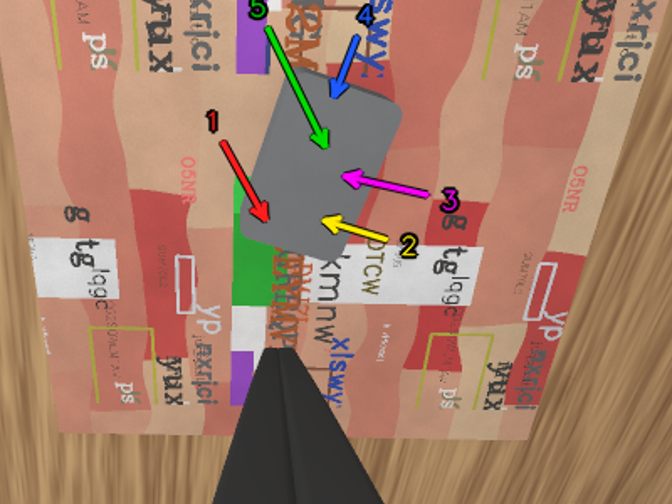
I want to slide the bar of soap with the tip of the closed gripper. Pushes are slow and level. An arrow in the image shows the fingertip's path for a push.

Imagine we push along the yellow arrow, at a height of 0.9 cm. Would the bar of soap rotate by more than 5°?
Yes.
